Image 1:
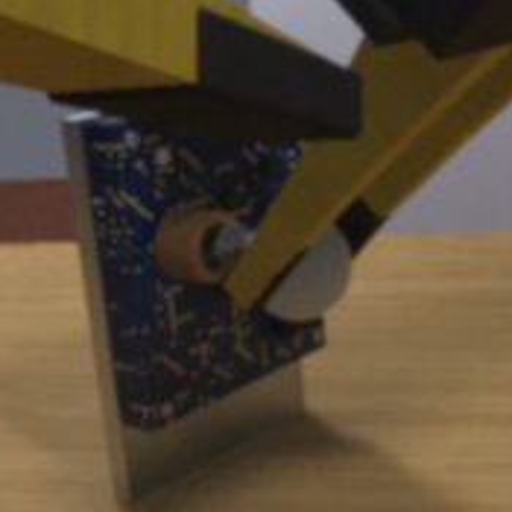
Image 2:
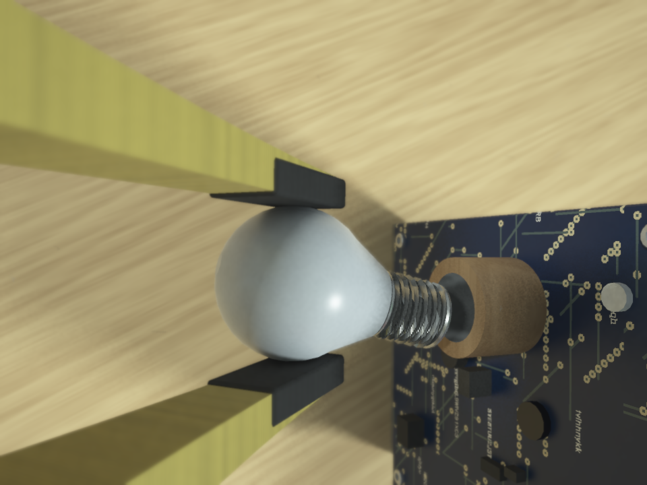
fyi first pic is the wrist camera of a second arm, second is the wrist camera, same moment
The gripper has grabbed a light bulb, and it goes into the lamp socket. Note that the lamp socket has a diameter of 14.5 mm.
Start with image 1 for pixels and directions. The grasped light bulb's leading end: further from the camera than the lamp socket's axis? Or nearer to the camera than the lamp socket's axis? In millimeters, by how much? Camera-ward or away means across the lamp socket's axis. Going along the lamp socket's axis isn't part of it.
further, 1.6 mm
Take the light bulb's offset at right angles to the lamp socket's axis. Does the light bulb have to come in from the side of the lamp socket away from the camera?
Yes
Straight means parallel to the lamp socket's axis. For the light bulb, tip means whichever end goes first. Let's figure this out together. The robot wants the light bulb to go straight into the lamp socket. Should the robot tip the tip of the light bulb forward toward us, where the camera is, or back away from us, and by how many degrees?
Forward toward us, 13 degrees.
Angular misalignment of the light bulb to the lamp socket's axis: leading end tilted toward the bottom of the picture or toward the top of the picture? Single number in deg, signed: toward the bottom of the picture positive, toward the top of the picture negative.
-5
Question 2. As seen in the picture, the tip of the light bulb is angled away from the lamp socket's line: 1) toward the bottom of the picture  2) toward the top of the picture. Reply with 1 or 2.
2
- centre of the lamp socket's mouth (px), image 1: (217, 247)
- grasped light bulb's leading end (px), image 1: (233, 247)
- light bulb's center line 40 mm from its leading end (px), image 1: (318, 272)
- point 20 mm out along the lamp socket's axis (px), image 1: (269, 254)
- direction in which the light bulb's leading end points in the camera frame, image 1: [-0.60, -0.17, 0.78]
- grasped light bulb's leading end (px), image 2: (432, 316)
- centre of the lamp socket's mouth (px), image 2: (452, 307)
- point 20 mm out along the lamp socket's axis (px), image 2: (366, 310)
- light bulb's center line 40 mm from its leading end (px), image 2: (247, 271)
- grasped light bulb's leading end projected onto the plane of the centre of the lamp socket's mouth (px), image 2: (453, 315)
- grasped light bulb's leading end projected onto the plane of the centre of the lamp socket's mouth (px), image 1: (221, 245)
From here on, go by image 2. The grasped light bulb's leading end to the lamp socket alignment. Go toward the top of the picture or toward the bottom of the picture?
up
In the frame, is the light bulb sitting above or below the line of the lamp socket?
Below
